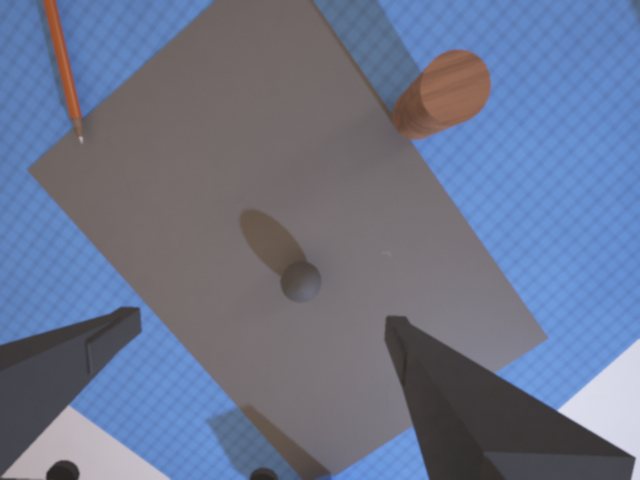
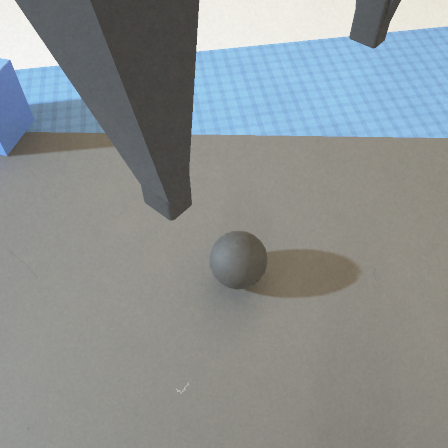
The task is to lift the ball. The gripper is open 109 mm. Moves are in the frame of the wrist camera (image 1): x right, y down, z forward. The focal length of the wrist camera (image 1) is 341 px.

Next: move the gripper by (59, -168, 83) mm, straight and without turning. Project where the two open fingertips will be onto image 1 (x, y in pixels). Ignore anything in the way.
(290, 49) and (448, 53)

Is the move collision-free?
No

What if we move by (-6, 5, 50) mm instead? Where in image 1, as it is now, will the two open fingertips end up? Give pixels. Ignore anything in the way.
(175, 308) and (358, 314)

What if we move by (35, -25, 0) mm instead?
(220, 263) and (464, 271)

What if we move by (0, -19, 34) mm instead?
(174, 271) and (372, 278)
